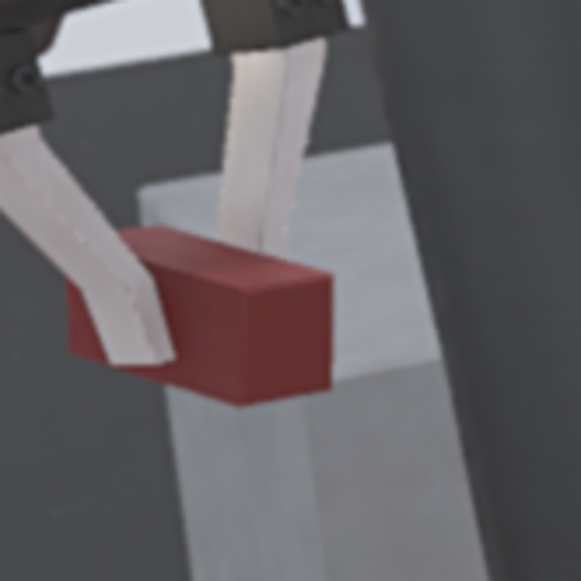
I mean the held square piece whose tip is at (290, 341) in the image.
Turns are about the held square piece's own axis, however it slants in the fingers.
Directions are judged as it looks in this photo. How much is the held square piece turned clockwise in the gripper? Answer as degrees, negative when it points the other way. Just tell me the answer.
10

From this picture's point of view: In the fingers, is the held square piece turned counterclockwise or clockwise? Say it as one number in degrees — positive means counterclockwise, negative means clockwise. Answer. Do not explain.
-10

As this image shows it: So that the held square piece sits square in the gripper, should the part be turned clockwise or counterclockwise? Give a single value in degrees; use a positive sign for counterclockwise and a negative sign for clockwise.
10

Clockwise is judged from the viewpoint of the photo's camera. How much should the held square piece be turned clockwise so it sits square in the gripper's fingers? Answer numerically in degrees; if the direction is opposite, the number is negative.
-10
